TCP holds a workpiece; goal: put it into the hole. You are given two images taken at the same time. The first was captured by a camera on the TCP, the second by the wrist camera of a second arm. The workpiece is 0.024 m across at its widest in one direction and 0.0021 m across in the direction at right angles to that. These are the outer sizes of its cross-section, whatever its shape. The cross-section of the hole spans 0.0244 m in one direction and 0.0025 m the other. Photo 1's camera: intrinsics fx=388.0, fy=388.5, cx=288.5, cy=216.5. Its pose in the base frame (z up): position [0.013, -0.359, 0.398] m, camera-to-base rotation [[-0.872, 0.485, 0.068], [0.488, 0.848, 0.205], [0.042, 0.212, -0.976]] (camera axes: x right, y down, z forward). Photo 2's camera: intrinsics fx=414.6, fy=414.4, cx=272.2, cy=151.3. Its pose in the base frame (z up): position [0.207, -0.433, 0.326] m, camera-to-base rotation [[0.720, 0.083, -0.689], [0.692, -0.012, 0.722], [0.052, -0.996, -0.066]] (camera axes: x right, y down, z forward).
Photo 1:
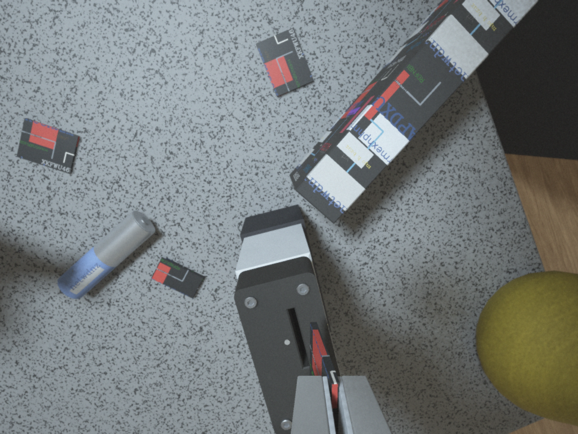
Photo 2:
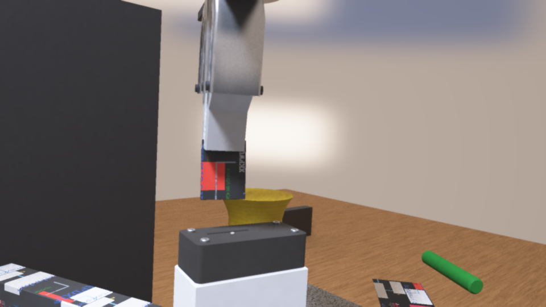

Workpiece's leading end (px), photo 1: (312, 355)
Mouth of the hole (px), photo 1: (299, 338)
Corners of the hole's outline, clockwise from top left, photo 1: (287, 310), (294, 308), (310, 366), (303, 368)
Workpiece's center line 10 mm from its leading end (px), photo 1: (318, 374)
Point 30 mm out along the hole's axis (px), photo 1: (306, 391)
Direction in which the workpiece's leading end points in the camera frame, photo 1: [-0.11, -0.20, 0.97]
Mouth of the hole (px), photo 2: (228, 231)
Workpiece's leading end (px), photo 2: (223, 199)
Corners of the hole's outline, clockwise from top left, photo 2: (206, 232), (248, 228), (250, 230), (208, 234)
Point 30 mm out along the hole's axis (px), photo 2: (231, 175)
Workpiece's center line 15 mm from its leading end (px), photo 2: (223, 171)
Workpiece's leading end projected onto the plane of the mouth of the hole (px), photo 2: (221, 229)
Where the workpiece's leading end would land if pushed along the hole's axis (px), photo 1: (308, 330)

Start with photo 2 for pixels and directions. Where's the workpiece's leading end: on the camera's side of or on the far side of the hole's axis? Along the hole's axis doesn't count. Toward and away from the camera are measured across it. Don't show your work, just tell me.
Far side

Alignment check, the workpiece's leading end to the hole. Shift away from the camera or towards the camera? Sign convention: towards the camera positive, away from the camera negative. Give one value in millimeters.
3

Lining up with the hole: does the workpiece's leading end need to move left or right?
Right

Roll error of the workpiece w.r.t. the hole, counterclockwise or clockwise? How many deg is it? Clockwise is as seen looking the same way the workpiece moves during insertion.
14 deg clockwise

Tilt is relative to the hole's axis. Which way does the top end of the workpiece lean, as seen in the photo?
Left

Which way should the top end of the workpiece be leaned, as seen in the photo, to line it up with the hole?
Right

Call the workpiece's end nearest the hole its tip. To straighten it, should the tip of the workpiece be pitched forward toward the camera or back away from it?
The tip should be pitched back away from the camera.

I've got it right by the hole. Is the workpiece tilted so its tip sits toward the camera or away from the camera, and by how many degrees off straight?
Tip toward the camera, 3°
